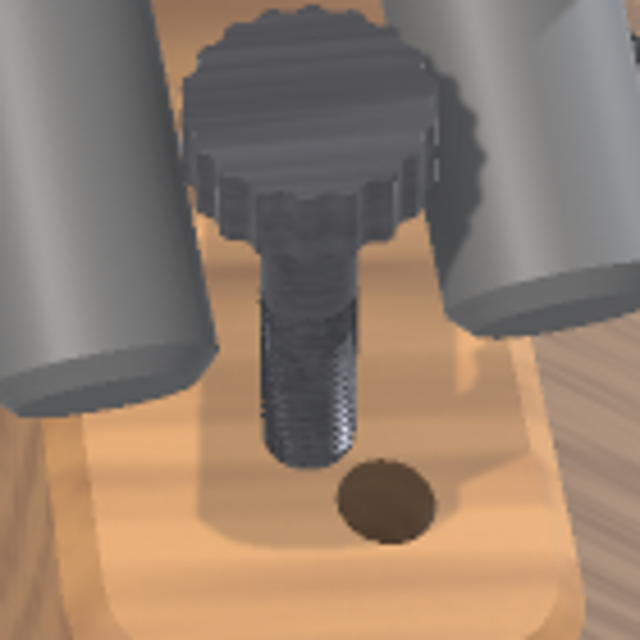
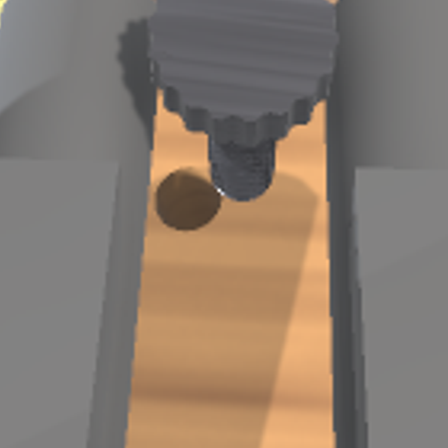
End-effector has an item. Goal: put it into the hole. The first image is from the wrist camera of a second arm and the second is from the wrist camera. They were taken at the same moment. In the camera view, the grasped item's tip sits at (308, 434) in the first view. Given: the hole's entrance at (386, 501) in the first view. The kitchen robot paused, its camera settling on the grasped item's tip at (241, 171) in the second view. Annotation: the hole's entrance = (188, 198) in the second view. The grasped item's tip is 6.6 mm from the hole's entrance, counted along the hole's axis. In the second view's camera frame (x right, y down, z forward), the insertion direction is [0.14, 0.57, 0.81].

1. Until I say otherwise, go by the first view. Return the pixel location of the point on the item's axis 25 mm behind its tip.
(309, 122)

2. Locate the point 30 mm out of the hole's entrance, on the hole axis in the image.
(499, 173)

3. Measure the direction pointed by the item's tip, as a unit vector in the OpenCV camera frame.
[0.07, 0.57, 0.82]

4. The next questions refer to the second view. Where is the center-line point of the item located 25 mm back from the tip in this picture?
(242, 40)

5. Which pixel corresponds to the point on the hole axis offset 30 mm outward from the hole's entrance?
(114, 15)

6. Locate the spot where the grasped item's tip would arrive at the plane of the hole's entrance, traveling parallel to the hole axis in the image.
(253, 206)

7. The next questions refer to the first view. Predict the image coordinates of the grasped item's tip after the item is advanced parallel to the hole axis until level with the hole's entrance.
(289, 499)

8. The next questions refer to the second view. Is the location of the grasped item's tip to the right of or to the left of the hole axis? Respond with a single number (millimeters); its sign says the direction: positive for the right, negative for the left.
+4.6

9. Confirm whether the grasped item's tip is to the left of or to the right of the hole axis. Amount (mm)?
right, 4.6 mm

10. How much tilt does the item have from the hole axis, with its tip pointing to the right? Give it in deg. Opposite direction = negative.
-6

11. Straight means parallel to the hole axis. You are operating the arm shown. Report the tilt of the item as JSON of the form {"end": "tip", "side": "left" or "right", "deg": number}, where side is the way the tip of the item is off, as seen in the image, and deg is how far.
{"end": "tip", "side": "left", "deg": 6}

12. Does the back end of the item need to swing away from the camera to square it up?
Yes

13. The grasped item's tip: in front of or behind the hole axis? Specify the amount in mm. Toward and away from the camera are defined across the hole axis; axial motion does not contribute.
in front, 2.6 mm

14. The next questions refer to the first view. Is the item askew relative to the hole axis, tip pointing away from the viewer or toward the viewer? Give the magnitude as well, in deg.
toward, 1°
